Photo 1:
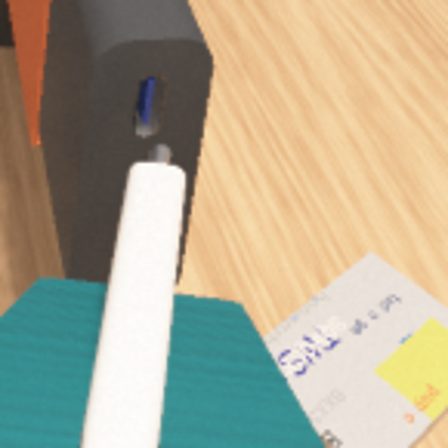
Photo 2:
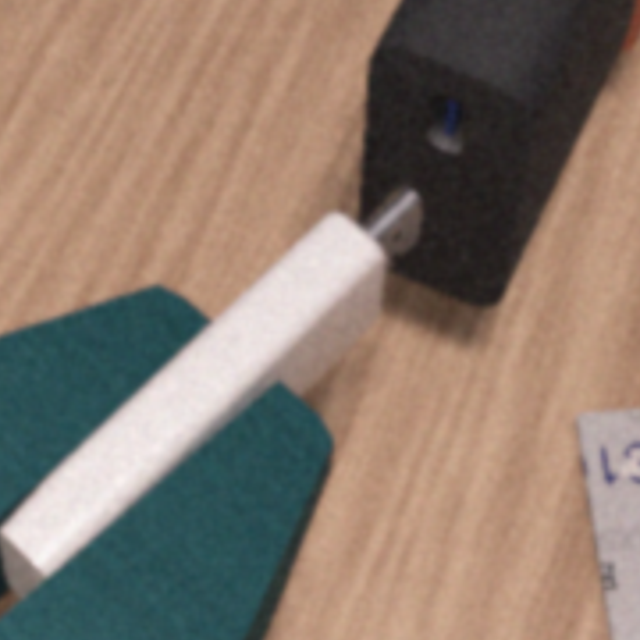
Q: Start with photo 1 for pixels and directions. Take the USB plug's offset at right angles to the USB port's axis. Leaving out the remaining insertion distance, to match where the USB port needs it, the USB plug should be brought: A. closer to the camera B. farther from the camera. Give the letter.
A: A
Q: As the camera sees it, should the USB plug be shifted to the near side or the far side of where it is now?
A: the near side
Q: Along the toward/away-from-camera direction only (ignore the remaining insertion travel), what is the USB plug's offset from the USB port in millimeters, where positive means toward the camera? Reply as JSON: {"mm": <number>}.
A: {"mm": -3.9}
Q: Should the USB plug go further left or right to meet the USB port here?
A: right
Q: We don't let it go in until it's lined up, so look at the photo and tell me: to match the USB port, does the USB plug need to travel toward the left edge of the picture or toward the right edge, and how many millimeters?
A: Toward the right edge, 1.5 mm
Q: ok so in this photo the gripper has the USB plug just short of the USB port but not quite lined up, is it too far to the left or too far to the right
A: too far to the left
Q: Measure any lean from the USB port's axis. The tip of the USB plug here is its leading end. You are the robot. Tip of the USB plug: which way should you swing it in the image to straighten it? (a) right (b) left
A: b
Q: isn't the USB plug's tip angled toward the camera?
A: no
